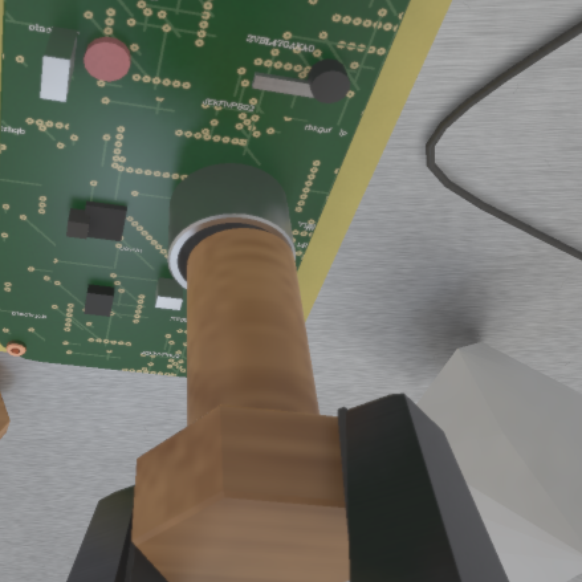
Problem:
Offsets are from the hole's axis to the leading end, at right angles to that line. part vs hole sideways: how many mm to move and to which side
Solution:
1.5 mm, left

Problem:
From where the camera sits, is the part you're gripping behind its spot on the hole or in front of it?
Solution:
Behind

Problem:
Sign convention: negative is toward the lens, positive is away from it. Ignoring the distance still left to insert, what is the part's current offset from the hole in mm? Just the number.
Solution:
1.1

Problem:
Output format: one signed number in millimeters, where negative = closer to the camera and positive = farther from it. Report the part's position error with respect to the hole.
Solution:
1.1
